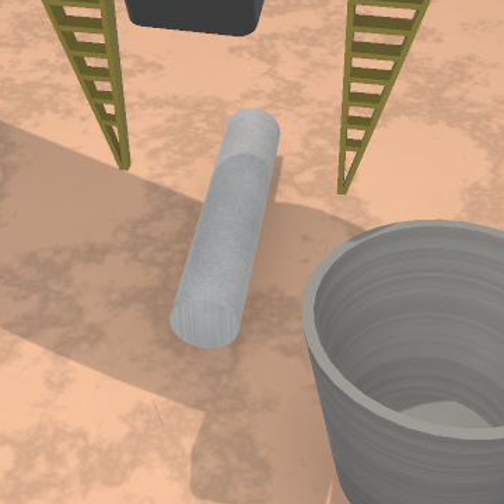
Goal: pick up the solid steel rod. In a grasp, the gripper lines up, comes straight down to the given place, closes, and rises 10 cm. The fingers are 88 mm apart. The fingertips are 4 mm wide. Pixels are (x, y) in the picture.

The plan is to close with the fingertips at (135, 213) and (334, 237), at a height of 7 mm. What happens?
It's held firmly, and lifts cleanly.
